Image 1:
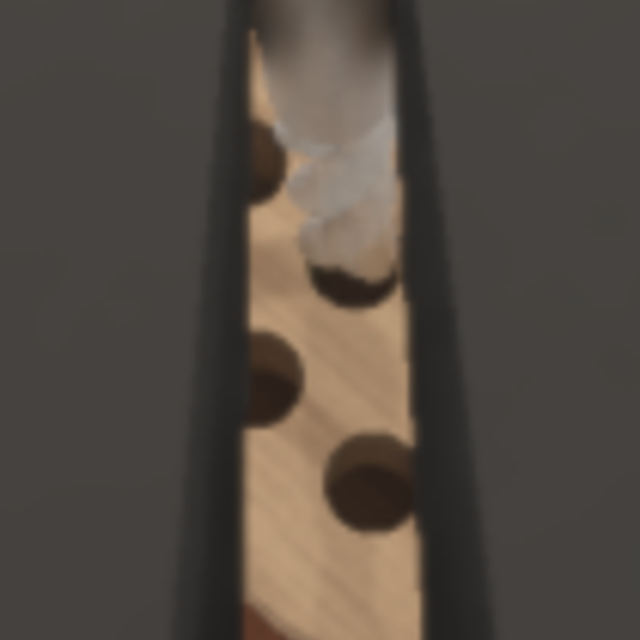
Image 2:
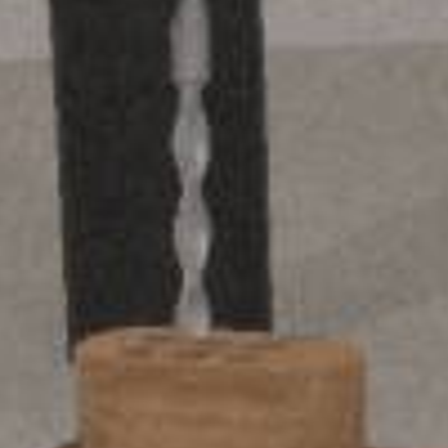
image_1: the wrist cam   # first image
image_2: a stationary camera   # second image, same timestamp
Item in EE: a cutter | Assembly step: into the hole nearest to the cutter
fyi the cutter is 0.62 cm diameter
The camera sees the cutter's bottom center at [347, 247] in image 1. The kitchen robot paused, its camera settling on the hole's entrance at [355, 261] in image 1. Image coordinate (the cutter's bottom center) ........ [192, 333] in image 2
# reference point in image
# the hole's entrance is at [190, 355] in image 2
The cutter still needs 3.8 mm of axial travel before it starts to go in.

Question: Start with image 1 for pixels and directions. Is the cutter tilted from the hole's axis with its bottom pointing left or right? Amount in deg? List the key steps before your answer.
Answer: Bottom at [347, 247]
50 mm back along its center line: [326, 45]
If it were straight, that would be at [352, 45]
The difference has a component of 25.7 px left
At about 22.03 px/mm, that's 25.7 / 22.03 = 1.2 mm
Its top leans asin(1.2 / 50) = 1° that way, so its bottom points right
Answer: 1 degree right
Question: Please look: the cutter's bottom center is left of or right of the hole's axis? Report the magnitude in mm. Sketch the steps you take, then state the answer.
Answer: Bottom at [347, 247], hole at [355, 261]
Gap along the axis ≈ 3.8 mm
Pushed straight in, it lands at [347, 257]
Its miss has a component of 8.1 px left
Scale that way ≈ 15.76 px/mm
Offset = 8.1 / 15.76 = 0.5 mm
Answer: 0.5 mm left
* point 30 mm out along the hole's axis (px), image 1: [359, 160]
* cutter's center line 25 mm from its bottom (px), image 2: [191, 186]
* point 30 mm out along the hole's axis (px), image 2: [184, 179]
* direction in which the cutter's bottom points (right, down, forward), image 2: [-0.01, 0.94, 0.34]
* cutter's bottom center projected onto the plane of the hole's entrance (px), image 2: [193, 355]
